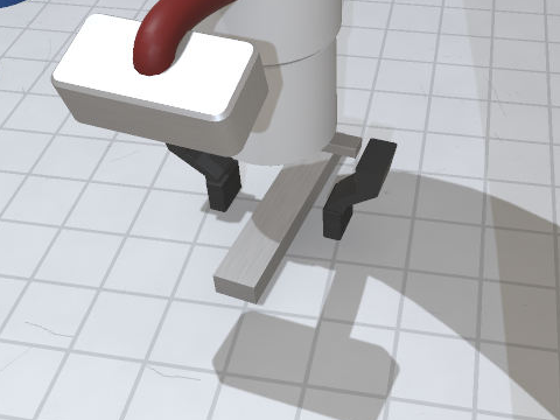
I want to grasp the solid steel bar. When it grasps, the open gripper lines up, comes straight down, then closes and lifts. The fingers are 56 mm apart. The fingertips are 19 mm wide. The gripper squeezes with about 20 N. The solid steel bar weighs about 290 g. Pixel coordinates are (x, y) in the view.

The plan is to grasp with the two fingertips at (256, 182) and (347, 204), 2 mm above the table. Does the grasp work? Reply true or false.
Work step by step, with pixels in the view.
Way in: clear.
The fingers overlap it by 11 mm from their tips.
Width at the pads: 22 mm
Once gripped, the pads press on it head-on.
Weight: about 290 g
Center of mass: (285, 206), 16 mm horizontally from the middle of where it's gripped
The pads can hold that.
Answer: true
